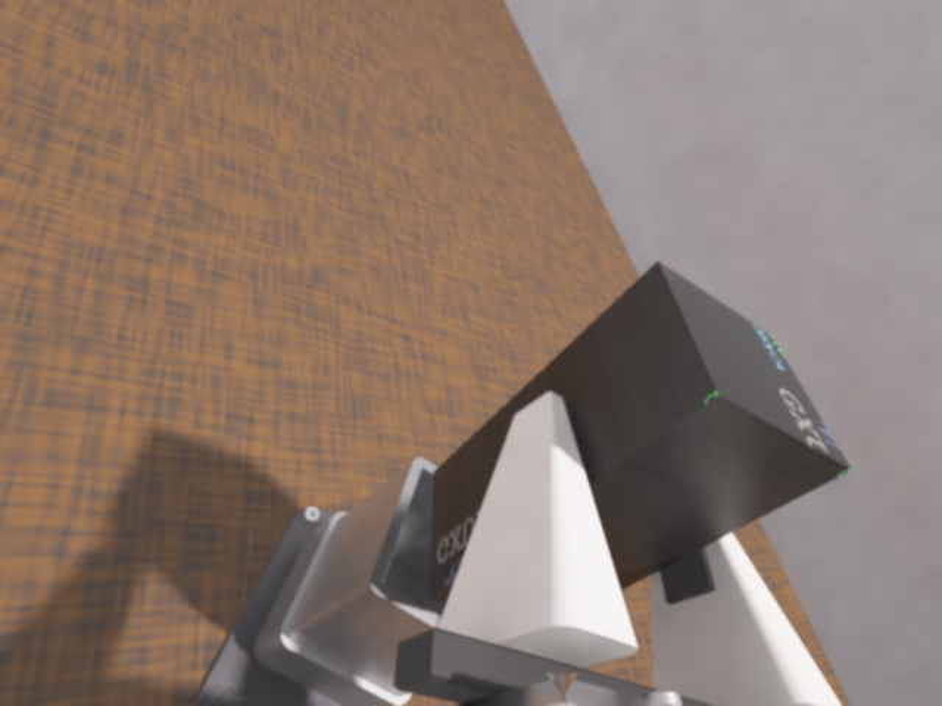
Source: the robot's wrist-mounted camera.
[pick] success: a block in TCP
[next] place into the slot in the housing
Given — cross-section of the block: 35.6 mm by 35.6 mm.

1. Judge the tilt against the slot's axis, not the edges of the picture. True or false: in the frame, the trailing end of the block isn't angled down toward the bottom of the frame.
True
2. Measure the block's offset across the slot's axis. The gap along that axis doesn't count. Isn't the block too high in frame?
No
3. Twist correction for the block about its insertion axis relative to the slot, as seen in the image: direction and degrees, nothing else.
clockwise 13°
